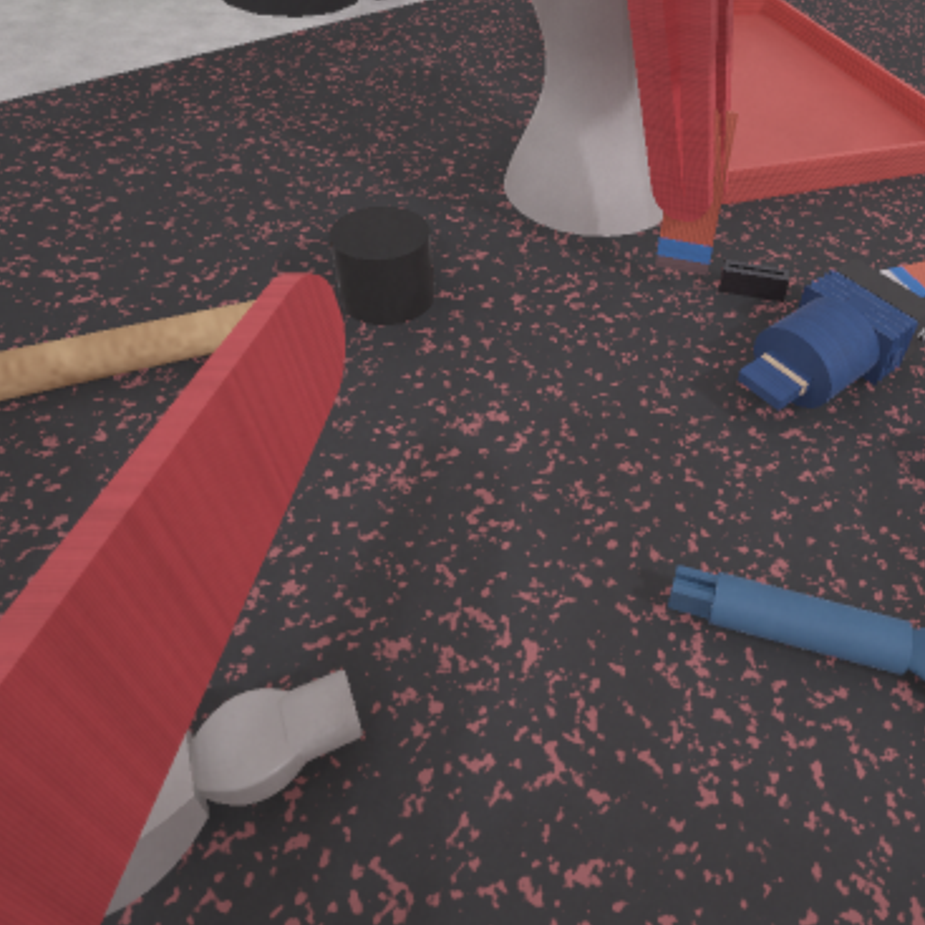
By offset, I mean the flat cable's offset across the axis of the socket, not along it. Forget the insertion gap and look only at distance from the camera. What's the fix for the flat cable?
Move it away from the camera.

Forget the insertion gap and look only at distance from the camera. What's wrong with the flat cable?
Too close to the camera.

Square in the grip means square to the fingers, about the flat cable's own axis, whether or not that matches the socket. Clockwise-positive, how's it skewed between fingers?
-23°

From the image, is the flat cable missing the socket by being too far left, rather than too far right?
Yes

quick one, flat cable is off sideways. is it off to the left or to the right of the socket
to the left

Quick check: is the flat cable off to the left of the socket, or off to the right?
It's off to the left.

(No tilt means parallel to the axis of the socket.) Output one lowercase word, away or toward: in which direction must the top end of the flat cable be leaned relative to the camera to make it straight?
toward
